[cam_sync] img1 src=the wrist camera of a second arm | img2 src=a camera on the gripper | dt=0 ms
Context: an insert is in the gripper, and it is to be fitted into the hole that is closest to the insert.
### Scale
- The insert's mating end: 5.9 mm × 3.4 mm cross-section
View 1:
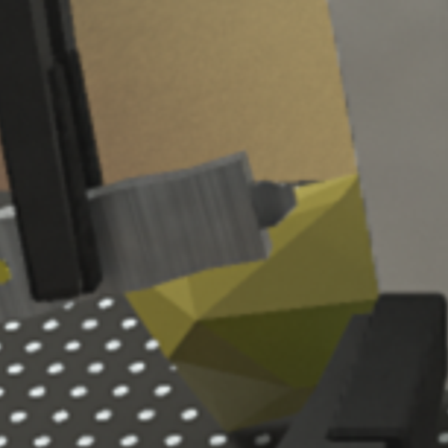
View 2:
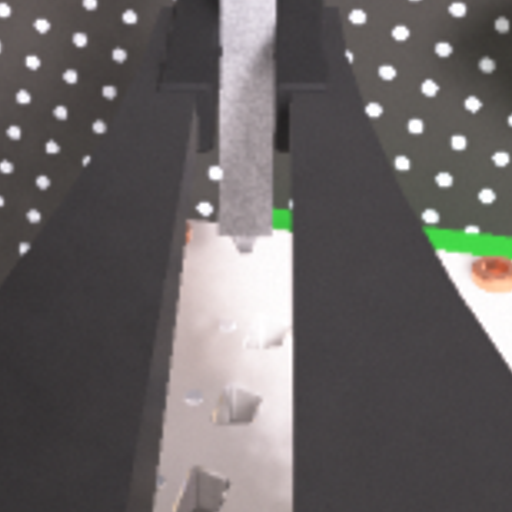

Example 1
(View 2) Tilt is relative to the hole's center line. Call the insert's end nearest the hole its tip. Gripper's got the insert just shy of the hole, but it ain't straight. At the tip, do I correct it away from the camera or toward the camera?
Away
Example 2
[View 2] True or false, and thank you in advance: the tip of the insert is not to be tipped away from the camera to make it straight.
False
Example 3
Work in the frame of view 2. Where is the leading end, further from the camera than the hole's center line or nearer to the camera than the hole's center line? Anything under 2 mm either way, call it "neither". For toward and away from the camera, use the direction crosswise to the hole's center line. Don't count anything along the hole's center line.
Further
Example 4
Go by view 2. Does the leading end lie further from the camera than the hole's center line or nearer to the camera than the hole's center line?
Further
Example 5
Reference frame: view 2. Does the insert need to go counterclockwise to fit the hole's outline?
No
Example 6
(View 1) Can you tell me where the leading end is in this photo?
(295, 194)
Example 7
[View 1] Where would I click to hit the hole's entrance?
(365, 150)
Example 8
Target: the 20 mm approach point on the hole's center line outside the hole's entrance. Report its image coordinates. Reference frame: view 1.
(201, 175)
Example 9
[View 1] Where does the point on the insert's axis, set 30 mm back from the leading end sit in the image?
(50, 254)
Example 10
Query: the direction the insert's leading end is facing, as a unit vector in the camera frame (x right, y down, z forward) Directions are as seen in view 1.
[0.97, -0.24, 0.06]
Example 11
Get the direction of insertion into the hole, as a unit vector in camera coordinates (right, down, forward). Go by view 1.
[0.98, -0.15, 0.10]
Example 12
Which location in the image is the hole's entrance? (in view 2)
(268, 332)
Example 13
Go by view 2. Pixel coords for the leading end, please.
(245, 250)
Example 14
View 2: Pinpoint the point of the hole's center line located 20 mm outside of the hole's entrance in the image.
(267, 182)
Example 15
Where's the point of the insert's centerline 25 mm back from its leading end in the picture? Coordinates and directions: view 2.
(248, 53)
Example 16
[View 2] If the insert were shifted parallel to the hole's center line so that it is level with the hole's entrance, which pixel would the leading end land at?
(246, 314)
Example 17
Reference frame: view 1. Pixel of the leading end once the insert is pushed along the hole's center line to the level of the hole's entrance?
(369, 182)
